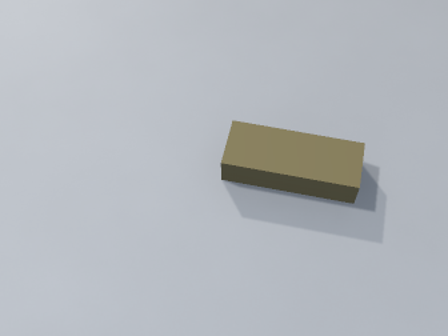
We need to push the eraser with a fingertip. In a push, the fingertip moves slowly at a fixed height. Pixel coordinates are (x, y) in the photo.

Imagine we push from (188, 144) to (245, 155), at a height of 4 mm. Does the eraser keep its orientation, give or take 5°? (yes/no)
yes
